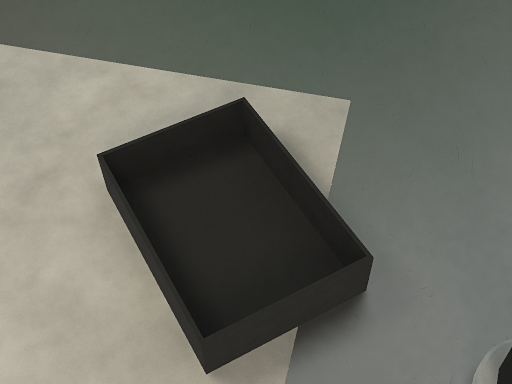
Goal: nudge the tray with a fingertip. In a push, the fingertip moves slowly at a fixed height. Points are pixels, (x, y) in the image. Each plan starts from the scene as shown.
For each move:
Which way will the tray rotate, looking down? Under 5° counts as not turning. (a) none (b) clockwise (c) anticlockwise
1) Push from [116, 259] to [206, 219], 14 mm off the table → b
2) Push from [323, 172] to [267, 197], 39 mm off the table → a
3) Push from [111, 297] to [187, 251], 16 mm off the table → a
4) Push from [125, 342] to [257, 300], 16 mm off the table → c
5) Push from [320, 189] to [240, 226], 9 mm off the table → a
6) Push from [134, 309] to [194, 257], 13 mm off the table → a
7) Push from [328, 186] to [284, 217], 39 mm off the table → b
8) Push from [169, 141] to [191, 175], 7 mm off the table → a
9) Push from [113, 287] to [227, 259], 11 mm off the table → c
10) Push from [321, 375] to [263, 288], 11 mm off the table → a
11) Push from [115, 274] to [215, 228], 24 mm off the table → a
